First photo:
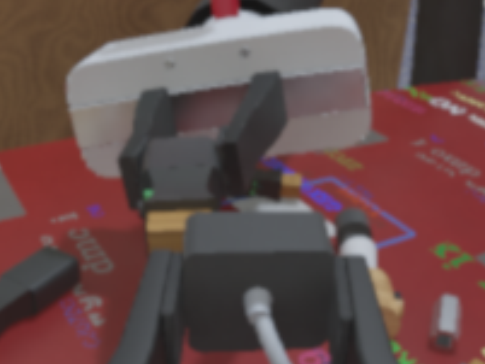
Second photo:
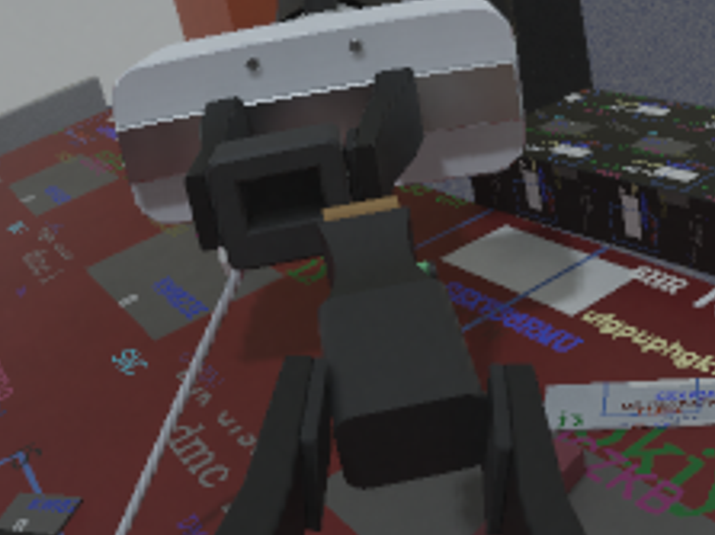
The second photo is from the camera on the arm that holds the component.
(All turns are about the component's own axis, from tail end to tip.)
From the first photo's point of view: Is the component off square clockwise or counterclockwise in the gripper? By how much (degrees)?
9 deg clockwise
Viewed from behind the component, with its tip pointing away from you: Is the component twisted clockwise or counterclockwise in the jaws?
Counterclockwise
